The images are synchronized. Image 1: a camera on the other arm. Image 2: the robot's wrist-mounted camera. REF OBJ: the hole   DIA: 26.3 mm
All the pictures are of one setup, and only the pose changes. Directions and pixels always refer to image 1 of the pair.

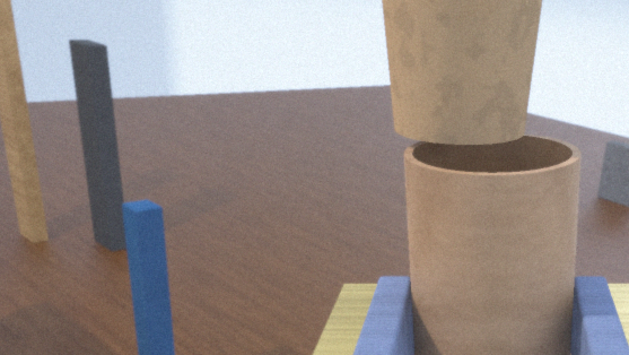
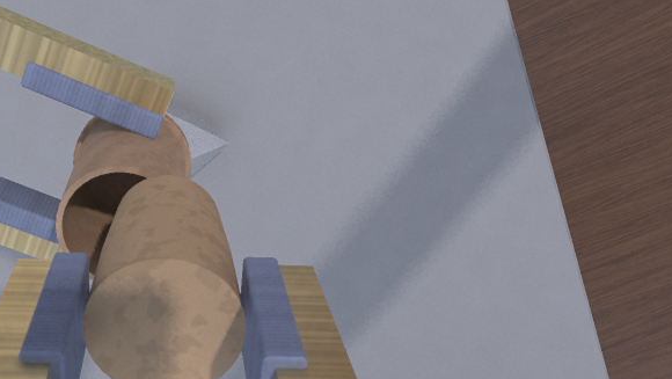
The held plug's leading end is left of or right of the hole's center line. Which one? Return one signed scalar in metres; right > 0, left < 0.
-0.0055
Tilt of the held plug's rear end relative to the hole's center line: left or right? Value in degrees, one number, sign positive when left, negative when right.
-2
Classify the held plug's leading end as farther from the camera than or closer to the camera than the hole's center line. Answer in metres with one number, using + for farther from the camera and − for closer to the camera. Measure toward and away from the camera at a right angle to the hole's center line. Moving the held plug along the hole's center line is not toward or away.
0.0087
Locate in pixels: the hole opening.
[492, 151]
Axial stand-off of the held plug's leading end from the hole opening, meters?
0.0016 m

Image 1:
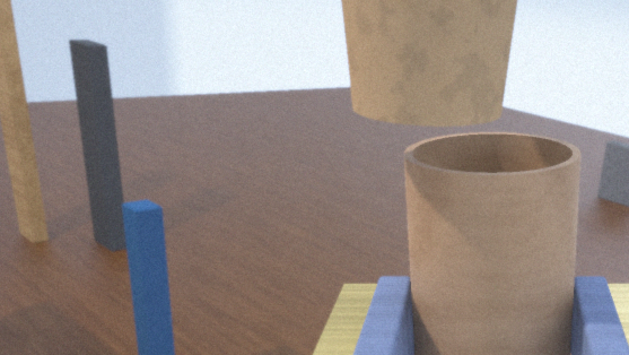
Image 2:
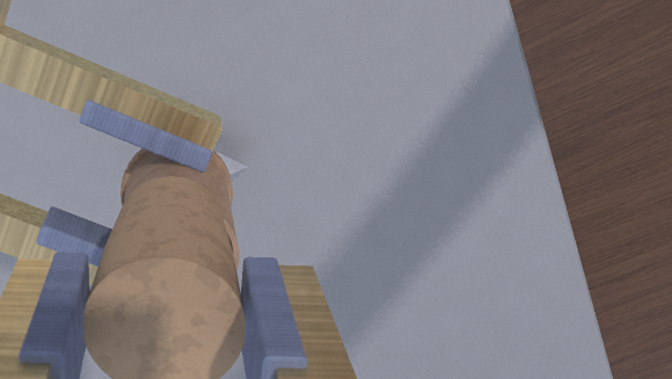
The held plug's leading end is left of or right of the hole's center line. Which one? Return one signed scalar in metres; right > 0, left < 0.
-0.0101
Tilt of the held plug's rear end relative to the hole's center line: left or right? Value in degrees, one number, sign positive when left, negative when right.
-3
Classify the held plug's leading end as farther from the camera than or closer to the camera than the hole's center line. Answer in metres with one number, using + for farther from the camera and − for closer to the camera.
-0.0051
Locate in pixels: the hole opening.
[492, 151]
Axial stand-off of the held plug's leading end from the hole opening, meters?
0.0077 m

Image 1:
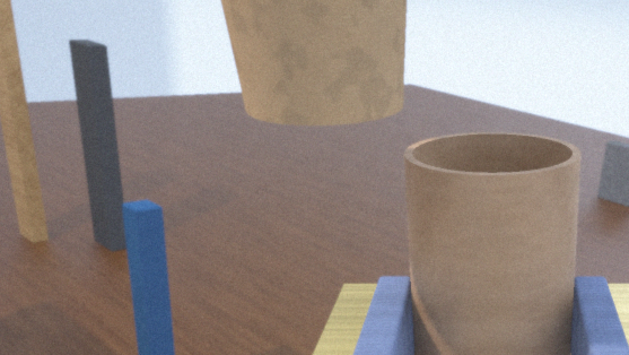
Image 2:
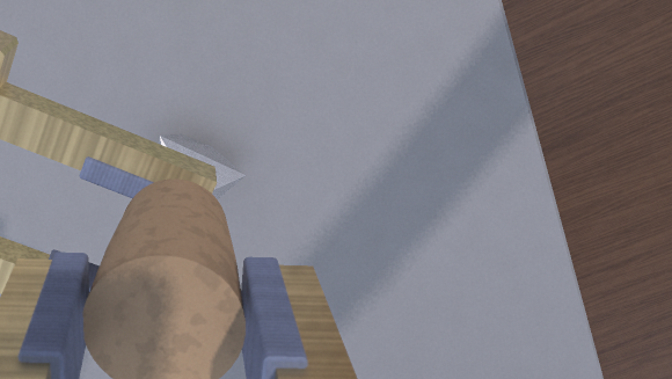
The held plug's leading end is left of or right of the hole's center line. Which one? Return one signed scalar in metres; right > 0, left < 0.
-0.0253
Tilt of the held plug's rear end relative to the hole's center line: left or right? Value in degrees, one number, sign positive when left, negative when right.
-1
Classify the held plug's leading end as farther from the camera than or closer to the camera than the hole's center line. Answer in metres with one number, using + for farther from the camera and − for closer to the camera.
-0.0068
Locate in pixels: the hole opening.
[492, 151]
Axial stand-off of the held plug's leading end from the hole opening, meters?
0.0090 m

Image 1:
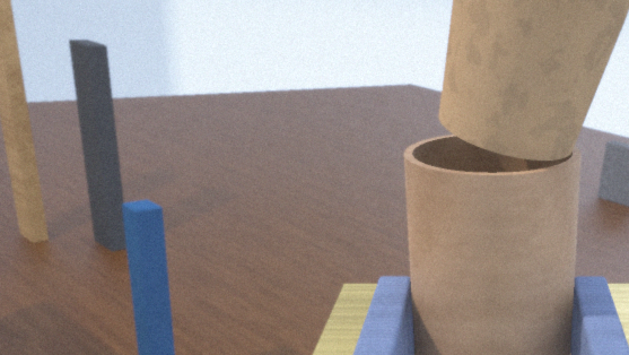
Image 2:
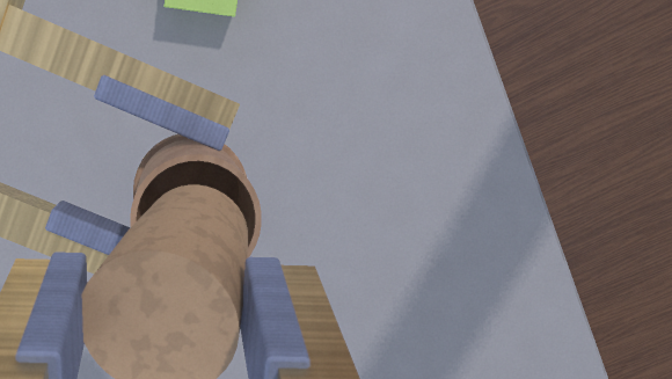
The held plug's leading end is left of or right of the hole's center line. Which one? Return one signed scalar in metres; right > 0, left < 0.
0.0023
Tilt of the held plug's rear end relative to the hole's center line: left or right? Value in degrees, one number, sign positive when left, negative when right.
-14
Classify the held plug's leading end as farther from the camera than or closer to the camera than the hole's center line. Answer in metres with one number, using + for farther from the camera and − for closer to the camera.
0.0009
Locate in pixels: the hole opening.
[492, 151]
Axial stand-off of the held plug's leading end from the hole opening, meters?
0.0031 m

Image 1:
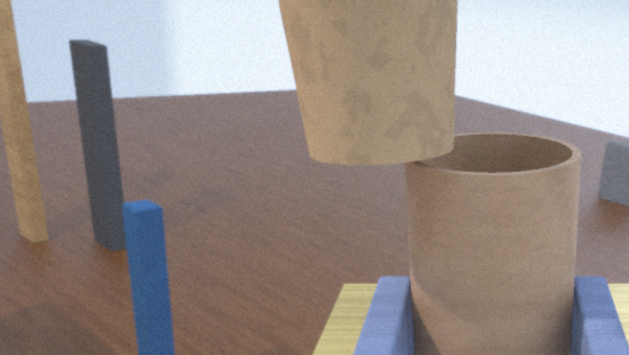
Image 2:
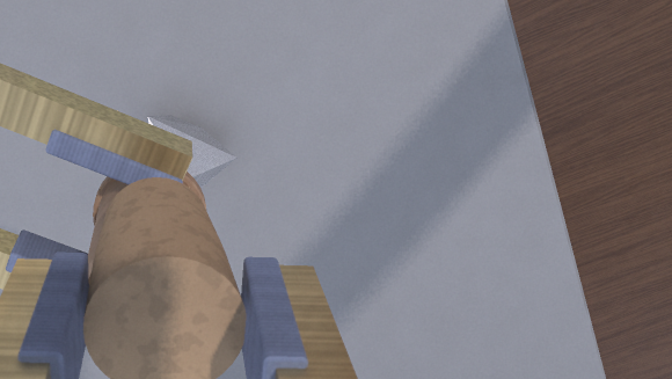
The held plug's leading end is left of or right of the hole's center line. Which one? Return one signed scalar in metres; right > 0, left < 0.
-0.0177
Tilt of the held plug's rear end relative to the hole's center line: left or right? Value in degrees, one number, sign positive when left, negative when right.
1
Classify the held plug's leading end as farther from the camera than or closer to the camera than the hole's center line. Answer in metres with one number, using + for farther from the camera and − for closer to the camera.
-0.0025
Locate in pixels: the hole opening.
[492, 151]
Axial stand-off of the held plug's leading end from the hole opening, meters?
0.0011 m

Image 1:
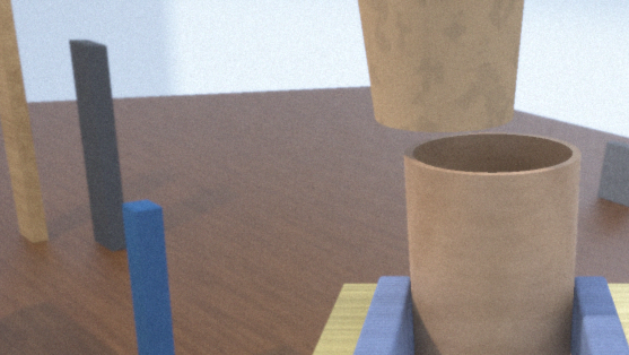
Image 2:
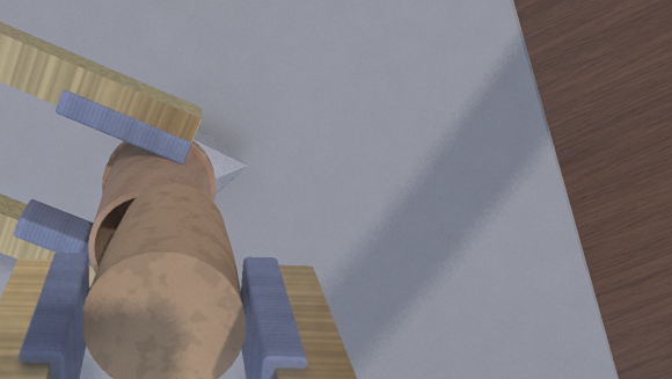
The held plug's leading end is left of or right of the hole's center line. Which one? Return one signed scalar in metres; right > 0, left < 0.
-0.0078
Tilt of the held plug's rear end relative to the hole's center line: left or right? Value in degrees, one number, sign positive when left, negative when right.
0
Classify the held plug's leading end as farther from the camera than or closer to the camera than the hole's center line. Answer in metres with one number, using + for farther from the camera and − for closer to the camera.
0.0025
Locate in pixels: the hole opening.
[492, 151]
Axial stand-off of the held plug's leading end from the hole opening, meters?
0.0053 m
